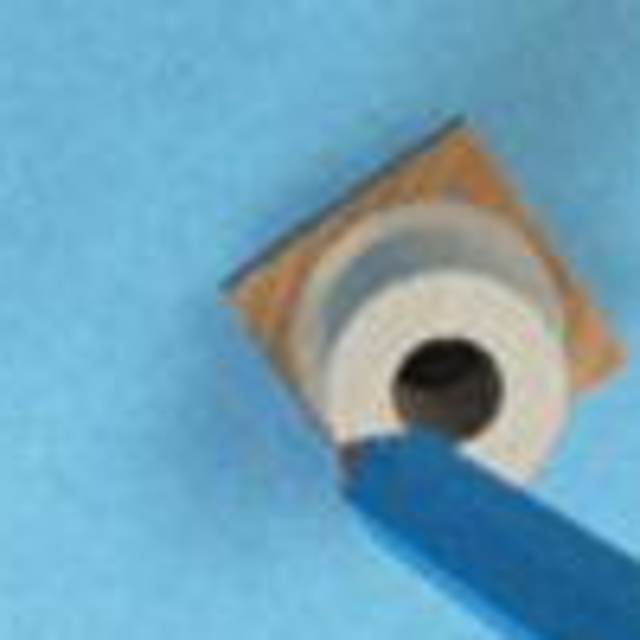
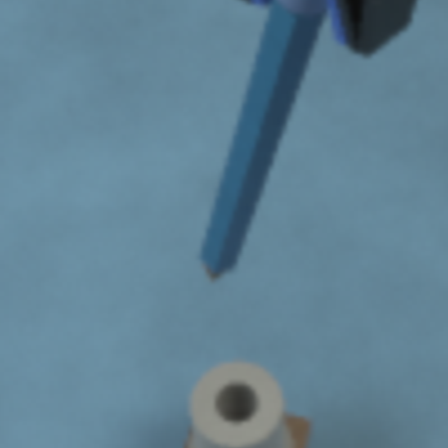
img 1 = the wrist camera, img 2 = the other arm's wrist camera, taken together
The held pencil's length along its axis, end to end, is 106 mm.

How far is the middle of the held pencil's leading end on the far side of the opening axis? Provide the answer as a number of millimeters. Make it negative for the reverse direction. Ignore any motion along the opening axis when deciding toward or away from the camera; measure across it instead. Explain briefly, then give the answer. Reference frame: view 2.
View 2: leading end at (211, 279), opening at (236, 402)
View 1: leading end at (340, 446), opening at (447, 391)
Let g be the gap along the axis, d the offset away from view 2's camera, and s the offset to the right in view 2
s ≈ -2.8 mm
In view 2 it looks 22.6 mm out along the axis: 0.44 g + 0.9 d + 0.01 s = 22.6
In view 1 it looks 1.0 mm out along the axis: 0.21 g - 0.79 d - 0.58 s = 1.0
Solving: g = 32.3 mm, d = 9.4 mm
Answer: 9.4

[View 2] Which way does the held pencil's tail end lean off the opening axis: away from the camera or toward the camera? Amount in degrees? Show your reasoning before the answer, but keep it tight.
Leading end at (211, 279)
50 mm back along its center line: (249, 161)
If it were straight, that would be at (195, 110)
The difference has a component of 50.0 px toward the camera
At about 5.17 px/mm, that's 50.0 / 5.17 = 9.7 mm
Its tail end leans asin(9.7 / 50) = 11° that way, so its leading end points away from the camera
Answer: toward, 11°

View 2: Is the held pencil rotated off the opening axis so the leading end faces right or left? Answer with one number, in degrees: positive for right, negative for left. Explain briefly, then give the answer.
Leading end at (211, 279)
50 mm back along its center line: (249, 161)
If it were straight, that would be at (195, 110)
The difference has a component of 49.2 px right
At about 6.56 px/mm, that's 49.2 / 6.56 = 7.5 mm
Its tail end leans asin(7.5 / 50) = 9° that way, so its leading end points left
Answer: -9
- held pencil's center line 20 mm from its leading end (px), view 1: (433, 509)
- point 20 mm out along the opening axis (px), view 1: (467, 447)
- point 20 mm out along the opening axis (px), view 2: (233, 355)
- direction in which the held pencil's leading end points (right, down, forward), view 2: [-0.13, 0.46, 0.88]
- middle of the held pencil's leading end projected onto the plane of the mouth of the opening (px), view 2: (219, 361)
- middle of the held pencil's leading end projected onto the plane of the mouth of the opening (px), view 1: (325, 355)
